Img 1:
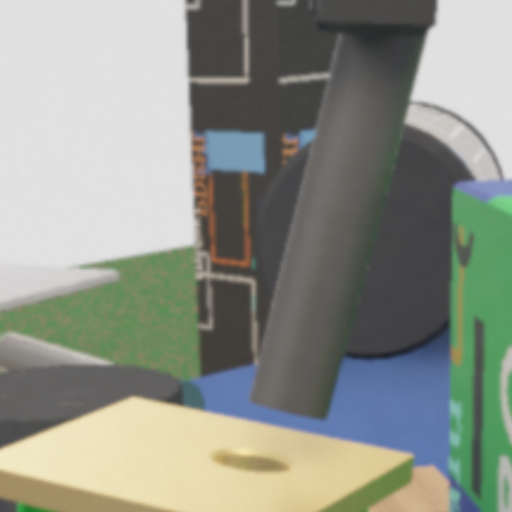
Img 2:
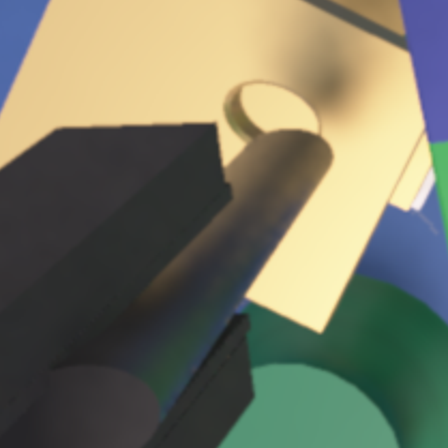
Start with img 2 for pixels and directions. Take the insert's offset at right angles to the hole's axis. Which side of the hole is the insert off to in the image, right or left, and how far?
Right, 3.7 mm
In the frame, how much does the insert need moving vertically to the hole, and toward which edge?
1.7 mm, toward the top edge
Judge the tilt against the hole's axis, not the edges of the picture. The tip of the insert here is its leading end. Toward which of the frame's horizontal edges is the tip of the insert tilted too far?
Toward the bottom edge
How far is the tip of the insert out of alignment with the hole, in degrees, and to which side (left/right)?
11 degrees, left
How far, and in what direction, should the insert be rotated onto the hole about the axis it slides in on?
30 degrees clockwise
